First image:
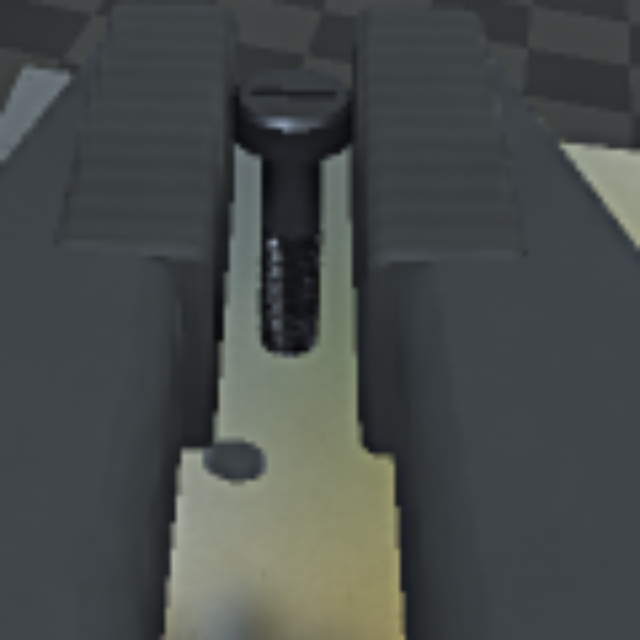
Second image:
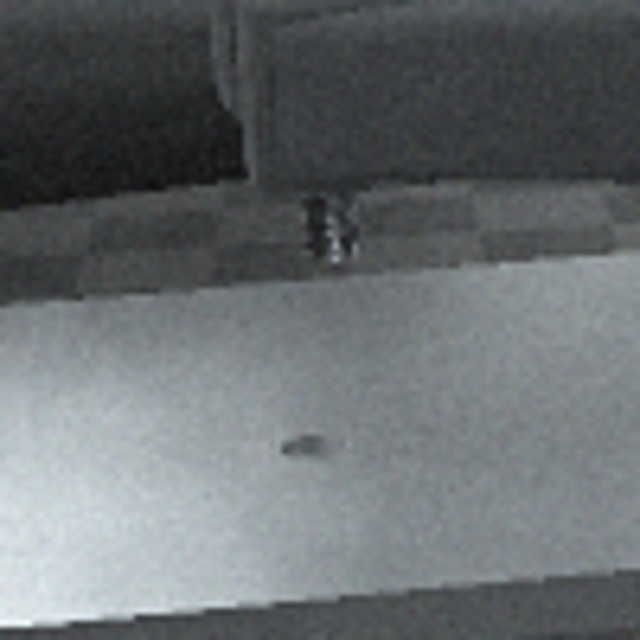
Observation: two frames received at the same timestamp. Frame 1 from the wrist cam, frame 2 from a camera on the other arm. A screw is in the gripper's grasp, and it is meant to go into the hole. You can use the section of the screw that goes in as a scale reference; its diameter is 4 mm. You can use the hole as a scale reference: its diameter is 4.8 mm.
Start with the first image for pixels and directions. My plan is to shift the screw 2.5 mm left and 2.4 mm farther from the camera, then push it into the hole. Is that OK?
Not yet. Tilt the screw's top 6° right, pivoting on its leading end. Then make that move, and slide it straight in.
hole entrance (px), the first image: (234, 460)
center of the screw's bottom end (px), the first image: (289, 340)
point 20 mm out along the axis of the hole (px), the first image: (266, 232)
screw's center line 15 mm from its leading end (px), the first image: (292, 146)
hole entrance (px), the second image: (314, 446)
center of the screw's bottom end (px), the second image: (333, 252)
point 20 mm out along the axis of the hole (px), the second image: (295, 168)
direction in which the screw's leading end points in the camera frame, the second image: [0.04, 0.84, 0.54]
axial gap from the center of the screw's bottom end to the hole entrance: 13.2 mm
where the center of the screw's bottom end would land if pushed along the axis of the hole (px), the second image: (344, 431)
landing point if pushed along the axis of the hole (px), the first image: (266, 486)
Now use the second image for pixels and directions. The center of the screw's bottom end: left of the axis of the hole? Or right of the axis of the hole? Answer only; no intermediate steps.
right
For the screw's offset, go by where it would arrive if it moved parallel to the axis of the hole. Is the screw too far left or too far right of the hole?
right
